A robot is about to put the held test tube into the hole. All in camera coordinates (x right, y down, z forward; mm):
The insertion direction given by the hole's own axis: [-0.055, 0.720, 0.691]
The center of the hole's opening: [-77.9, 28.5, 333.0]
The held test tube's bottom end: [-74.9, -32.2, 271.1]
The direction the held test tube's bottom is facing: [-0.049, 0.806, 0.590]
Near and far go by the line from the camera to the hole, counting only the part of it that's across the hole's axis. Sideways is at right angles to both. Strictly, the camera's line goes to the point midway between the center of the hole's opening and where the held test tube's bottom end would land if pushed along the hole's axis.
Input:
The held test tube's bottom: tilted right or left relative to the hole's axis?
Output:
left

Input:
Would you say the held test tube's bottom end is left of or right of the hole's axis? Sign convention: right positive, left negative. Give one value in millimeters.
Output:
-2.5

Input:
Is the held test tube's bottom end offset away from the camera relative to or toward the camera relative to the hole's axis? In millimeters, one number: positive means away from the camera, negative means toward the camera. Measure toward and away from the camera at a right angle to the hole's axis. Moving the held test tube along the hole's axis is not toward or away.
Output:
-2.0

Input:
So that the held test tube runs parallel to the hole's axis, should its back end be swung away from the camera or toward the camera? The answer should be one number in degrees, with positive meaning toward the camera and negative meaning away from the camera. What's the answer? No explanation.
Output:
+7.4
